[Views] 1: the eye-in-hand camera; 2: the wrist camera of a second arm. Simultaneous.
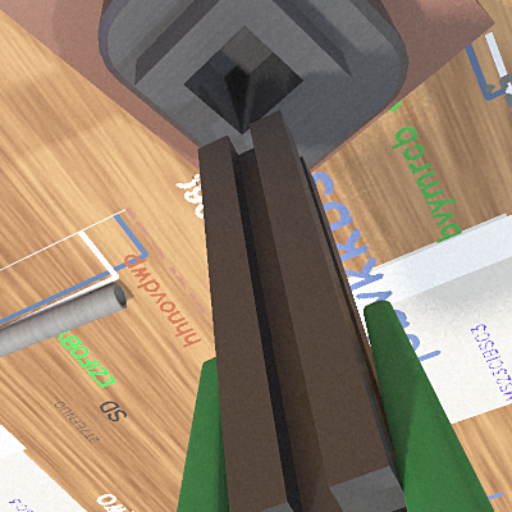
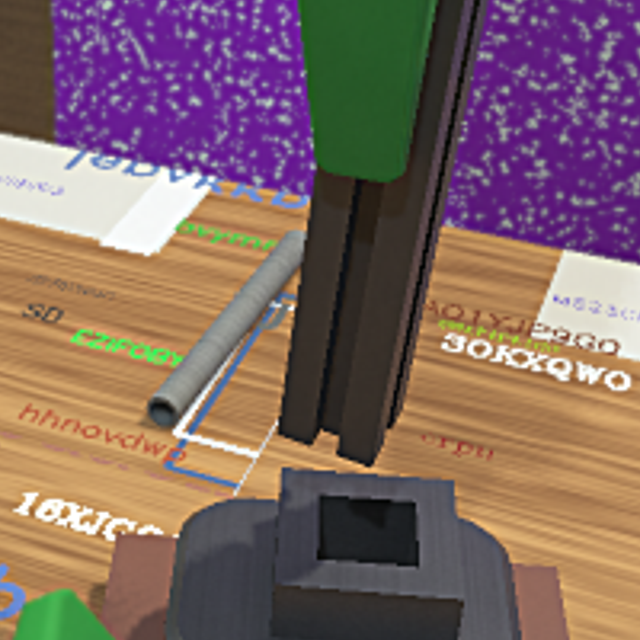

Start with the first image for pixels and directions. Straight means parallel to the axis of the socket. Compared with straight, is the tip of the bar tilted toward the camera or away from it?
The tip is tilted 5° away from the camera.

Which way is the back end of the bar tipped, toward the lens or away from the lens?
Toward the lens

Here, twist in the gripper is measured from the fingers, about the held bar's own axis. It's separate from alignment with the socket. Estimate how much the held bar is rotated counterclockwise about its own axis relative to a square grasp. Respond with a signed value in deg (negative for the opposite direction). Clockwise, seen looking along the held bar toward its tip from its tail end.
0

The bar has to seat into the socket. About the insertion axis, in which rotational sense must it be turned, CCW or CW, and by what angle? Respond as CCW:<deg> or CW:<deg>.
CCW:19

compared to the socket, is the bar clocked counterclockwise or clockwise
clockwise

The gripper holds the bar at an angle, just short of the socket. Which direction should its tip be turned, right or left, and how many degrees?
Right, 2 degrees

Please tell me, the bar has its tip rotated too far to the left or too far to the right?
Too far to the left.

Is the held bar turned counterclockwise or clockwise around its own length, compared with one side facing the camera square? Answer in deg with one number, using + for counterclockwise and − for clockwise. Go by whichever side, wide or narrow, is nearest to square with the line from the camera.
+14

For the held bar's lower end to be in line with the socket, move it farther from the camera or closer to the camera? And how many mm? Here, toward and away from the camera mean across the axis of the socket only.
Closer, 6.9 mm

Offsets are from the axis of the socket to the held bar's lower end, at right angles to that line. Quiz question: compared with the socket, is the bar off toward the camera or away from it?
Away from it
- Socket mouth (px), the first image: [243, 82]
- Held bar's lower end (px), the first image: [257, 165]
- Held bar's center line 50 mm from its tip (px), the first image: [298, 355]
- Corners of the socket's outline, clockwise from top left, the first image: [183, 84], [244, 25], [303, 80], [242, 135]
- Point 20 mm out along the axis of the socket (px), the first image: [252, 138]
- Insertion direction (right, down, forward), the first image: [0.00, -0.61, 0.79]
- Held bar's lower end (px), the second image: [340, 422]
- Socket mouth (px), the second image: [367, 529]
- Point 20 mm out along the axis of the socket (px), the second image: [379, 427]
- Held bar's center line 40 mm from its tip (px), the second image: [379, 202]
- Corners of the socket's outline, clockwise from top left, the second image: [318, 494], [416, 501], [419, 567], [317, 559]
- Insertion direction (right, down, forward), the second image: [-0.01, 0.84, 0.55]
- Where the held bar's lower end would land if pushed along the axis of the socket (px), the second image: [331, 510]
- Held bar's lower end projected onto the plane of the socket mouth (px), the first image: [249, 115]
